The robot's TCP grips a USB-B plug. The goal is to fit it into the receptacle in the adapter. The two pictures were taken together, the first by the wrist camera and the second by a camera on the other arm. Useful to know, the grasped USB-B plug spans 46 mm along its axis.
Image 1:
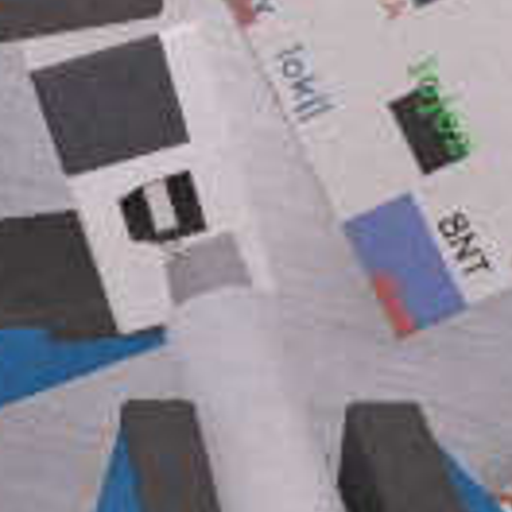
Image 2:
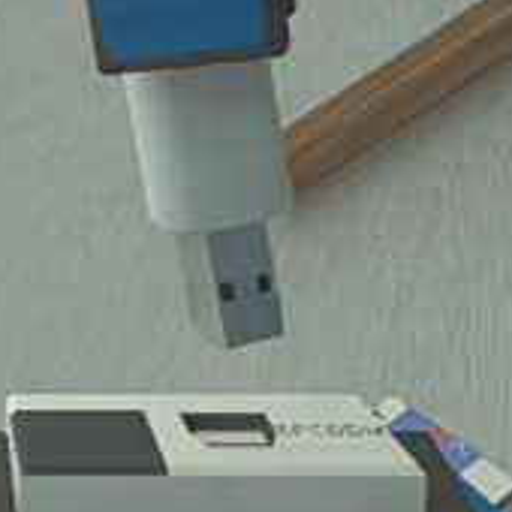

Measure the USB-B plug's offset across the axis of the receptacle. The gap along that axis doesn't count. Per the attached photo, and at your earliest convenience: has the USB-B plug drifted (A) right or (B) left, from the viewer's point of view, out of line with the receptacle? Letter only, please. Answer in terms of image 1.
A

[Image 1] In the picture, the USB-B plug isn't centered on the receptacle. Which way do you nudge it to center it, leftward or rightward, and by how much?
Leftward, 2 mm

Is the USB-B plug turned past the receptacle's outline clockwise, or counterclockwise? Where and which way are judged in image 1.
counterclockwise

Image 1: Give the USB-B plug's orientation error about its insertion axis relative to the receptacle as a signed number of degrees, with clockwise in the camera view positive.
-4.3°

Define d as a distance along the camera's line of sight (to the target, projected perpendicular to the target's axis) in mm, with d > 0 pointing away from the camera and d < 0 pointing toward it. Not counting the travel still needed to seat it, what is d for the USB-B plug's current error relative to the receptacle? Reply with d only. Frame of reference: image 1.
2

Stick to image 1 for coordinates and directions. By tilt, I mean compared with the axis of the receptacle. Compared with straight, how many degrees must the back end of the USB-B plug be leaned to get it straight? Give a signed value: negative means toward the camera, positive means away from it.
+12.0°

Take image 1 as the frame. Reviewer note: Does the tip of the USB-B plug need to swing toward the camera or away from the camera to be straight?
The tip needs to swing 12.0° toward the camera.
